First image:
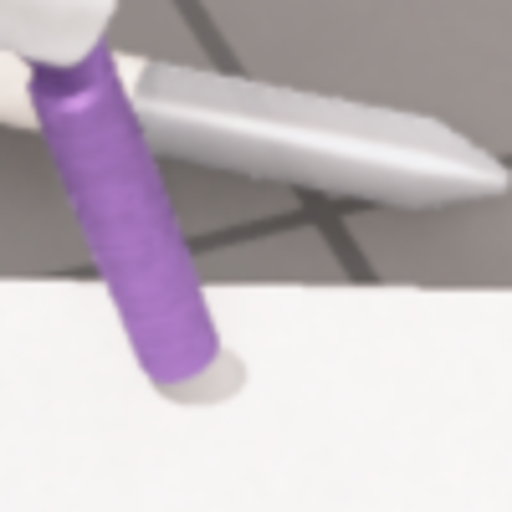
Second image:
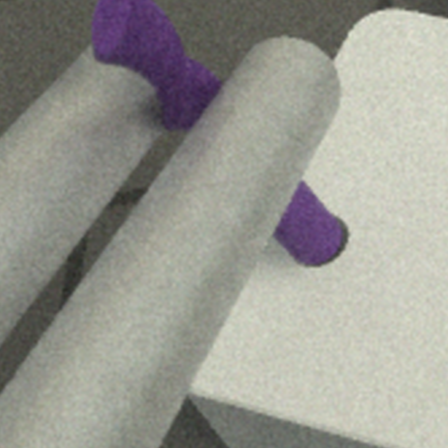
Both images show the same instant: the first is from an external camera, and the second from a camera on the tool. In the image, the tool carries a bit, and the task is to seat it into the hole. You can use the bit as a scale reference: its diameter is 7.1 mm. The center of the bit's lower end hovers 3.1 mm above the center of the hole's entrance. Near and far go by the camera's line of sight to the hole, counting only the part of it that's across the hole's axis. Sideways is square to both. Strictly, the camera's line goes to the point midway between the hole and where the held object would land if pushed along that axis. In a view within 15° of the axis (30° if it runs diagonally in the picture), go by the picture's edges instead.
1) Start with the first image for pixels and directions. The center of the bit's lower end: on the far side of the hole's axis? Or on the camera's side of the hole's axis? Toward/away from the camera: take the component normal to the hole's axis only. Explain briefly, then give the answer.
The first image: bottom at [180, 355], hole at [198, 374]
The second image: bottom at [315, 238], hole at [318, 240]
Let g be the gap along the axis, d the offset away from the first image's camera, and s the offset to the right in the first image
s ≈ -1.4 mm
In the first image it looks 1.6 mm out along the axis: 0.75 g + 0.66 d = 1.6
In the second image it looks -0.2 mm across the axis (right is positive): -0.71 d + 0.71 s = -0.2
Solving: g = 3.1 mm, d = -1.1 mm
Answer: Camera's side
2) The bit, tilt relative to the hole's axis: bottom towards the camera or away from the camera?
Away
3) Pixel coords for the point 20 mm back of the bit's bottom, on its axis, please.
[114, 187]
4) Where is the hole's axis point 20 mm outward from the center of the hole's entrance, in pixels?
[193, 181]
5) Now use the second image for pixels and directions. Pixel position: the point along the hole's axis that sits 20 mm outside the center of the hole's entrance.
[274, 158]
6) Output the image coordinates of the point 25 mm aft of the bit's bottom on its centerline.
[262, 181]
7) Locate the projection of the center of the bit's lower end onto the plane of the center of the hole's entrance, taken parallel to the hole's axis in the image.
[321, 250]
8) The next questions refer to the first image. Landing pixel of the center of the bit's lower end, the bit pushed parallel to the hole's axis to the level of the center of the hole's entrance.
[181, 384]
